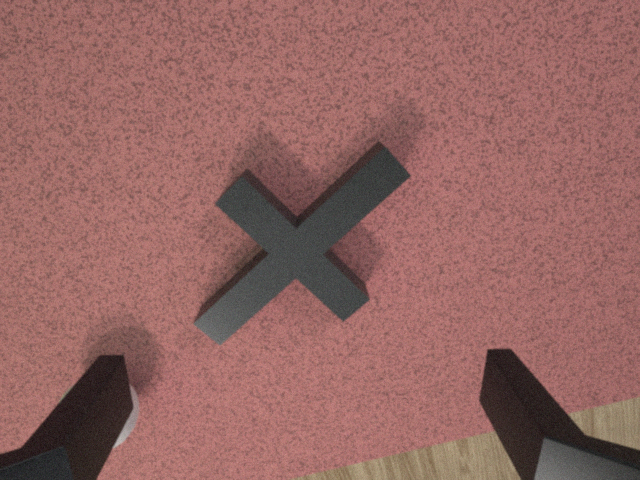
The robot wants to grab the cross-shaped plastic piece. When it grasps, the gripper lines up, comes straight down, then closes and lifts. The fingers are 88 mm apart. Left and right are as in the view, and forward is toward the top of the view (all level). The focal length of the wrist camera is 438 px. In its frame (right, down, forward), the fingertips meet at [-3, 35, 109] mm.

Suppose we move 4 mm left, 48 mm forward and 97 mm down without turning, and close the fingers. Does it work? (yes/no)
no

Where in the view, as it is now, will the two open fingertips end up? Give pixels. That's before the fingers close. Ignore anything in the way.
[190, 133] and [401, 133]

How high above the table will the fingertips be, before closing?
12 mm
